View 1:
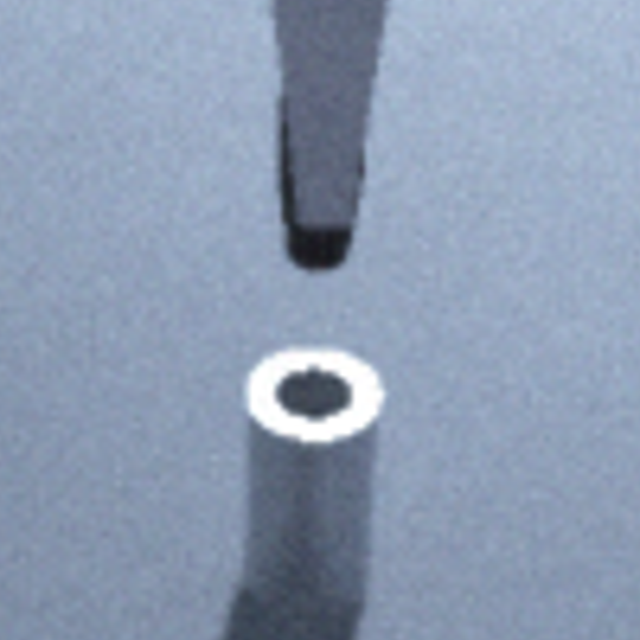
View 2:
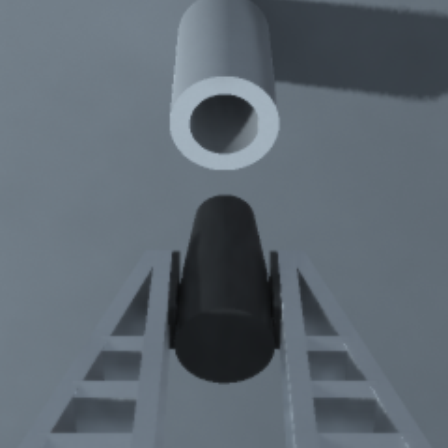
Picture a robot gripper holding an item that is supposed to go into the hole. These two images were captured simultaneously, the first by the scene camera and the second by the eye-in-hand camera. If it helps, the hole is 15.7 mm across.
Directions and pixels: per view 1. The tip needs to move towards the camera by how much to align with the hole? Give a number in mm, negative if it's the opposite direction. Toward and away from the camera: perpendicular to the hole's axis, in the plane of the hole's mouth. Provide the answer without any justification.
0
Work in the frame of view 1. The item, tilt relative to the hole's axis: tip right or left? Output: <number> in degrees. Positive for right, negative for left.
0
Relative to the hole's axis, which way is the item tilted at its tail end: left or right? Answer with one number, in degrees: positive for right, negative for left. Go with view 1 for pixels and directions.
0
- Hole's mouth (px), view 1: (314, 393)
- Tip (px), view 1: (317, 251)
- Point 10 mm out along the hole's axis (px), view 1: (315, 353)
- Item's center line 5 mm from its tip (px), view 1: (318, 230)
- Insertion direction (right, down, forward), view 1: [-0.07, 0.80, 0.60]
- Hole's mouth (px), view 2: (224, 124)
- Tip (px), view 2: (224, 219)
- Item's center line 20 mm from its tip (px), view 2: (224, 291)
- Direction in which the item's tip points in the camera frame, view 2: [0.00, -0.45, 0.89]
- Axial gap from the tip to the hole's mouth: 34 mm
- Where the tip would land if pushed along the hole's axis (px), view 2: (224, 125)
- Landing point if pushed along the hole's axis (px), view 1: (312, 393)
